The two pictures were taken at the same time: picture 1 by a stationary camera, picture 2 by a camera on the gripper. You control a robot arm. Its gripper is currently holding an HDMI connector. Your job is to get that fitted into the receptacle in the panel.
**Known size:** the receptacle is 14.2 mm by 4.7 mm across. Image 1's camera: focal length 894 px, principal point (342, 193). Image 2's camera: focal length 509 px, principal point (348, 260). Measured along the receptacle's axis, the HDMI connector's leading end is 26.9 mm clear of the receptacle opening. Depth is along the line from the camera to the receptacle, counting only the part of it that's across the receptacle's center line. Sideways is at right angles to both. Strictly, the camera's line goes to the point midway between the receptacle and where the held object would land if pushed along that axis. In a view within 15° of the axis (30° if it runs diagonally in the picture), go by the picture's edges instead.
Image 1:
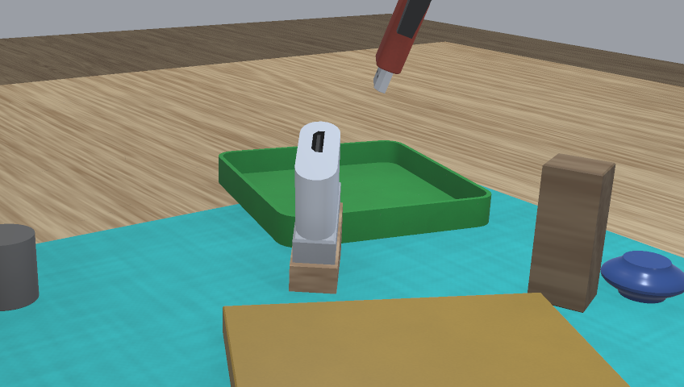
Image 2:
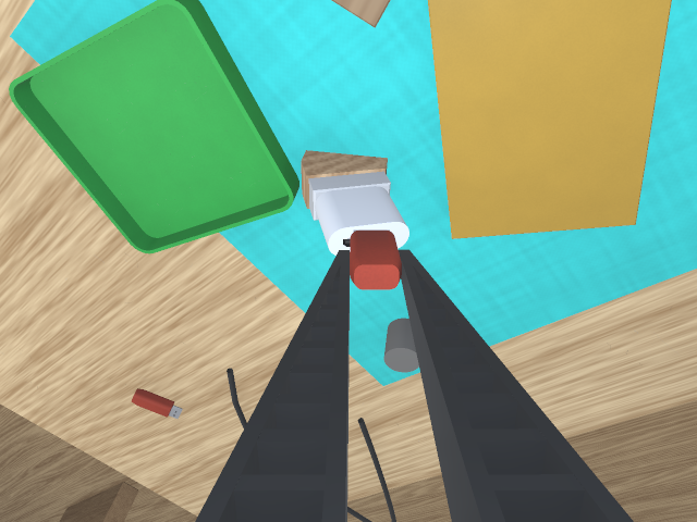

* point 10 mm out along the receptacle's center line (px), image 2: (363, 255)
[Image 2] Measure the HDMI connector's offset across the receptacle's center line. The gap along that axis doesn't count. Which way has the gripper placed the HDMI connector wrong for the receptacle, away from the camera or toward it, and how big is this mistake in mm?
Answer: Toward the camera, 22.6 mm.
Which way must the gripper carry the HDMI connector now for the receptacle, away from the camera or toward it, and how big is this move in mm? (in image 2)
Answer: Away from the camera, 22.6 mm.
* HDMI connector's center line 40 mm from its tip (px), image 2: (376, 273)
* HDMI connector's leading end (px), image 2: (371, 235)
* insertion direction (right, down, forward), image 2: [-0.24, -0.62, 0.75]
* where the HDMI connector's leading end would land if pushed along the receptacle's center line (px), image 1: (375, 140)
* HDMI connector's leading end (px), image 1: (378, 85)
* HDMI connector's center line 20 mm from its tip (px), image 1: (398, 39)
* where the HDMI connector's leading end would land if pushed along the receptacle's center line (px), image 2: (354, 199)
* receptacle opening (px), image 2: (357, 241)
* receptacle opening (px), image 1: (317, 141)
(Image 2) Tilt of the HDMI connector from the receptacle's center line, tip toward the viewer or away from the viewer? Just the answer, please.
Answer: away
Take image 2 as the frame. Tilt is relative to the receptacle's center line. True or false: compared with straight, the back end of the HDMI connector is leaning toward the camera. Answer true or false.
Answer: true
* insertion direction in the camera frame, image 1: [-0.03, 0.76, 0.65]
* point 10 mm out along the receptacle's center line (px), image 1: (318, 121)
